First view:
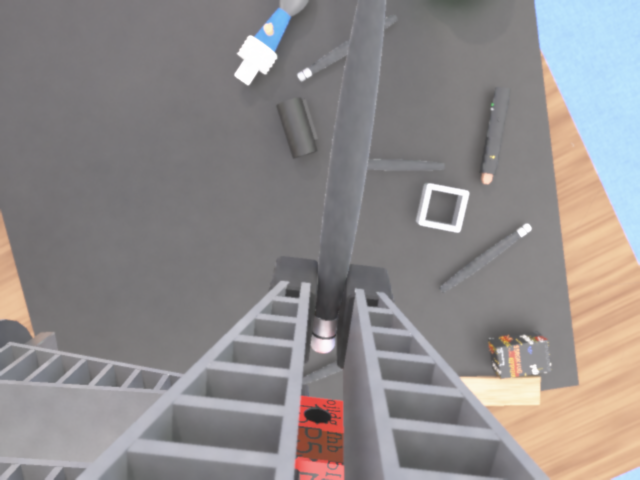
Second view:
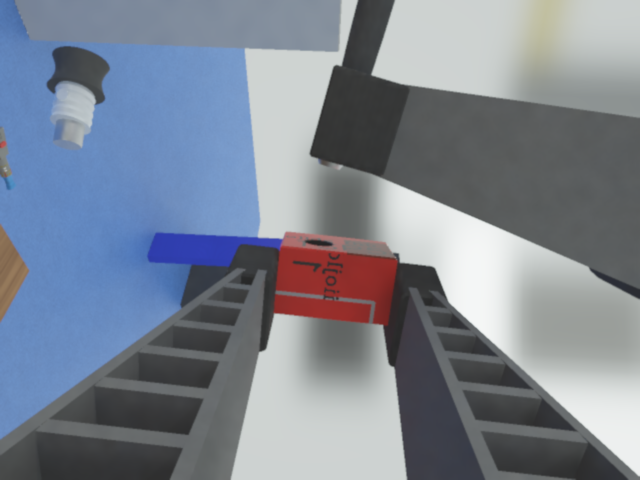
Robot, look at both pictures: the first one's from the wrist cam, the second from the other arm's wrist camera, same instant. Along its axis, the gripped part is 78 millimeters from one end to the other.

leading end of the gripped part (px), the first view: (321,346)
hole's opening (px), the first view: (317,415)
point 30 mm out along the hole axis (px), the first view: (334,300)
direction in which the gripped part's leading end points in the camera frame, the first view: [-0.12, 0.92, 0.38]
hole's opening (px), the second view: (318,242)
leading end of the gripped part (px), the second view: (329,166)
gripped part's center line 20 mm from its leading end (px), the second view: (354,78)
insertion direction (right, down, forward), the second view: [-0.11, 0.97, 0.21]
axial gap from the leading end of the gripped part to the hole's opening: 18.2 mm
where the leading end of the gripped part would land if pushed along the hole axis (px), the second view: (320,244)
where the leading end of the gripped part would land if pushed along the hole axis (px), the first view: (312,415)
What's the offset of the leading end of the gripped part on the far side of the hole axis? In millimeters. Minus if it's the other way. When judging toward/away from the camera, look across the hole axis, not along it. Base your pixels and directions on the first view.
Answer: -0.4
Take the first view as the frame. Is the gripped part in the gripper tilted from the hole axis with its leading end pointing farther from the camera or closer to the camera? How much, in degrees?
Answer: 9.3 degrees farther
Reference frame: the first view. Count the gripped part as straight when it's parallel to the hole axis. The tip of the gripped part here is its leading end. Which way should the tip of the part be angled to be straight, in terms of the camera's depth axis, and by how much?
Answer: Toward the camera, 9.3°
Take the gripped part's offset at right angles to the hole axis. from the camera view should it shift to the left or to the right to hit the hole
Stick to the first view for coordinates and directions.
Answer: to the right
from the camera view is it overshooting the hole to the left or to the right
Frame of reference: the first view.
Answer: to the left
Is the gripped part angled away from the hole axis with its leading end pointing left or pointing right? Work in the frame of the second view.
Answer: left
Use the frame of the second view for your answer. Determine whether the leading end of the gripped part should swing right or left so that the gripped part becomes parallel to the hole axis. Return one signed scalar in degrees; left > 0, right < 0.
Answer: -9.3
